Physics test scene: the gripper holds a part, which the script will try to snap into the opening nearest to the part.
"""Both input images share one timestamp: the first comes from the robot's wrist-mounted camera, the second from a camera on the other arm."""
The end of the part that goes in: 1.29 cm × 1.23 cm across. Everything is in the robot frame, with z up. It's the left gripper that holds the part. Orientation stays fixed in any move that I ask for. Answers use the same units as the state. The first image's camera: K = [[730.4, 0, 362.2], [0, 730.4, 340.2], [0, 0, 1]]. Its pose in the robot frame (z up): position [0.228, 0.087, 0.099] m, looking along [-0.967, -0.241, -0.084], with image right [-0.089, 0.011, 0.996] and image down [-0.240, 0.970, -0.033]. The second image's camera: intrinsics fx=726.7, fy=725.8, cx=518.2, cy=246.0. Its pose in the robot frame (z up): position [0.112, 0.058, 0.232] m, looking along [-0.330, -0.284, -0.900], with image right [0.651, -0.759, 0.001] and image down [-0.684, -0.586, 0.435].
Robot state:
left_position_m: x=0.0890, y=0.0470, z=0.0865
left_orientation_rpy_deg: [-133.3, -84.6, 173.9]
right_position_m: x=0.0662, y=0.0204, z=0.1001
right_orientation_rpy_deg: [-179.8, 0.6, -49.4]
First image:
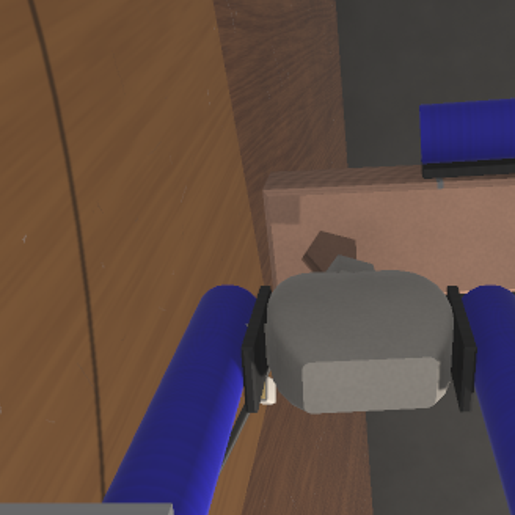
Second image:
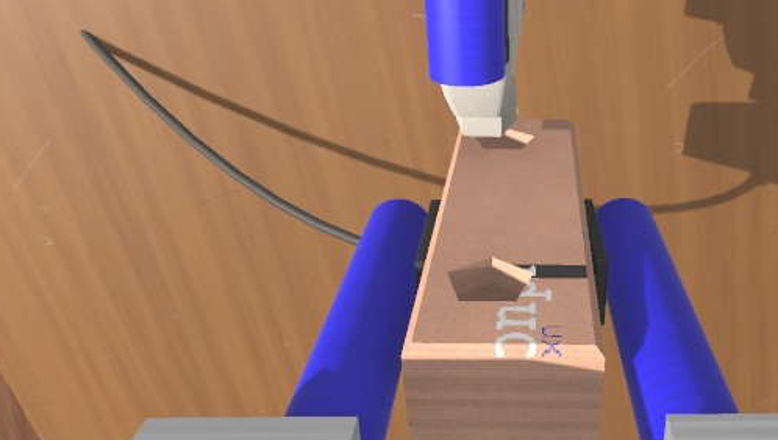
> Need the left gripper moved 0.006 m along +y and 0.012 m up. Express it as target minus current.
x=0.0000, y=0.0060, z=0.0120
